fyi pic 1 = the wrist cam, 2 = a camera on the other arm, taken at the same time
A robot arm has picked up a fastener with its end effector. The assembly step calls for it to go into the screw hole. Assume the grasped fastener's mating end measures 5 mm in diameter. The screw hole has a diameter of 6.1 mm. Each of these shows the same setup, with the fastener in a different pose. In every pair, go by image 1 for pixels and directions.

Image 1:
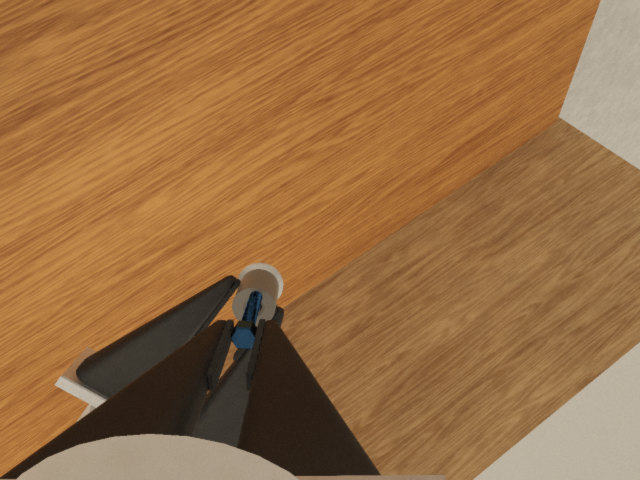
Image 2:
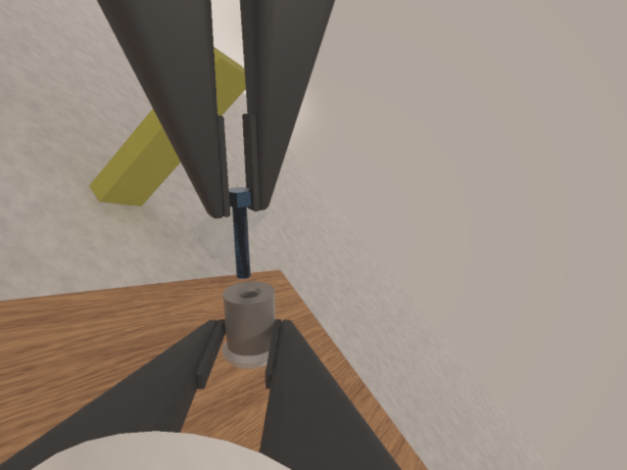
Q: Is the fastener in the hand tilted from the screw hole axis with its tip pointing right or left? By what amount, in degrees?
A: 0 deg
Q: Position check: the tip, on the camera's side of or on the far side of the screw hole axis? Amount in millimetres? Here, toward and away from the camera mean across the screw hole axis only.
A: Camera's side, 6 mm
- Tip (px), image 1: (256, 296)
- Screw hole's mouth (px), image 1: (253, 307)
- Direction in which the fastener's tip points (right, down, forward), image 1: [-0.01, -0.33, 0.94]

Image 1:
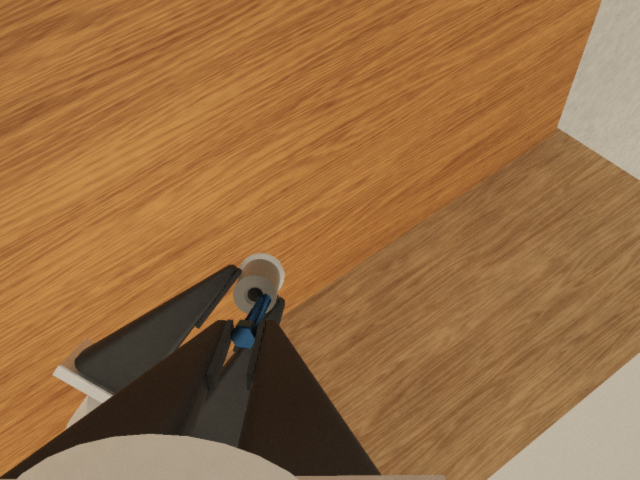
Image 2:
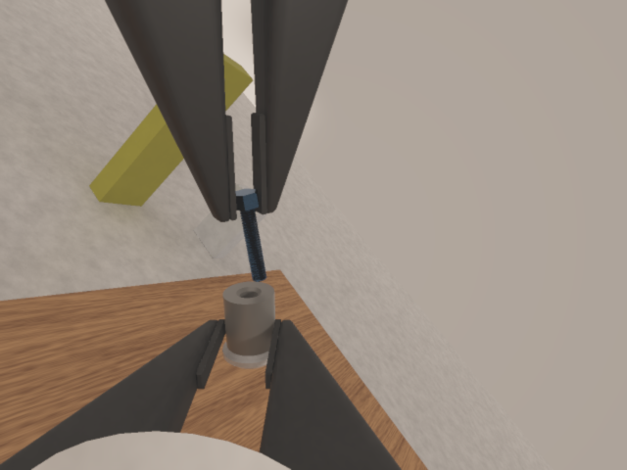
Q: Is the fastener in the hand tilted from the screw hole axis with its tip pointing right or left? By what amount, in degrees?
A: Right, 7 deg
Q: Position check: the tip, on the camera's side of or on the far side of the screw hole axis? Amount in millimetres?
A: Camera's side, 1 mm
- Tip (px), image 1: (265, 299)
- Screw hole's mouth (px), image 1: (254, 295)
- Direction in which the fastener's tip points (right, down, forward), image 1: [0.11, -0.28, 0.95]

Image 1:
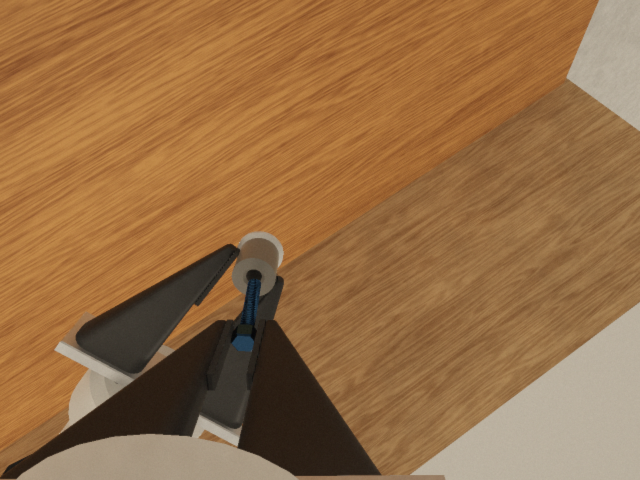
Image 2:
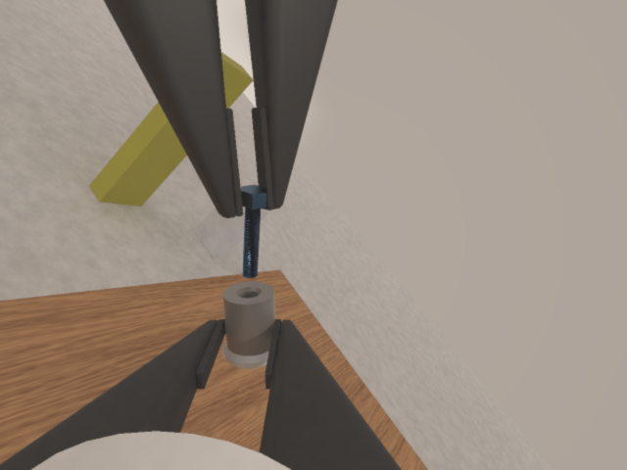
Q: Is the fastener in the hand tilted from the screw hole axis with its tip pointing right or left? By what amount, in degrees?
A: Left, 3 deg
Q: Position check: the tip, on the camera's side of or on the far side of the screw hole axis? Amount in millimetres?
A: Camera's side, 1 mm
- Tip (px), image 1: (254, 283)
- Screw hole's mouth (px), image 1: (253, 277)
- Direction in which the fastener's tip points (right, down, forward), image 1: [-0.02, -0.56, 0.83]

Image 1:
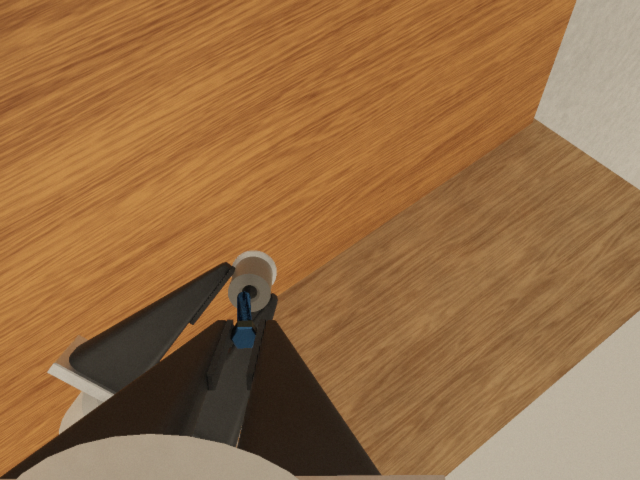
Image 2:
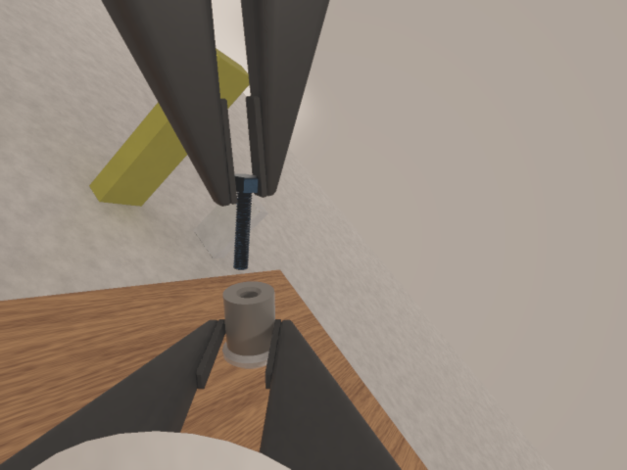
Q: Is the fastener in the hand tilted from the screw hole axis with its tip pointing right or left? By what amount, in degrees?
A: Left, 7 deg
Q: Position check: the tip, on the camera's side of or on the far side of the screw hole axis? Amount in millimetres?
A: Camera's side, 2 mm
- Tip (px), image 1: (243, 297)
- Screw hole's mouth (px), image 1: (249, 293)
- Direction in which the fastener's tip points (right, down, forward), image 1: [-0.18, -0.32, 0.93]
